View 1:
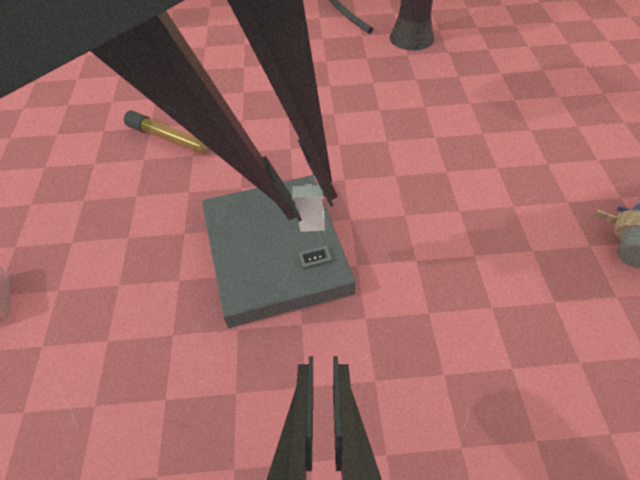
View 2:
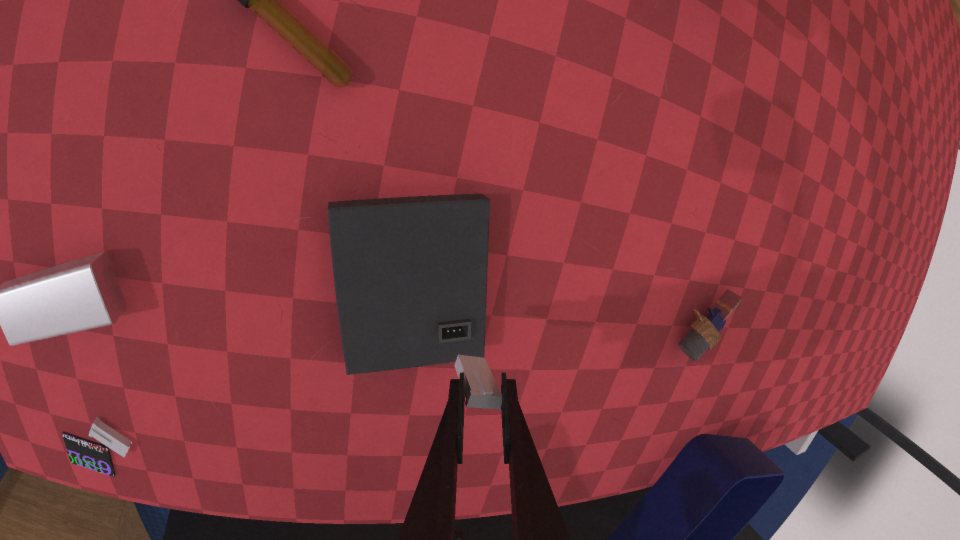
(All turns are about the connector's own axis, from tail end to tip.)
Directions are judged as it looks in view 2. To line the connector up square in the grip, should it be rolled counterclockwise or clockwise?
counterclockwise
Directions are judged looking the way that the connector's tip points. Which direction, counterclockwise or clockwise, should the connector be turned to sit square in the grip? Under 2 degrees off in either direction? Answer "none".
counterclockwise
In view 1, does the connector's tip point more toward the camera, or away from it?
away
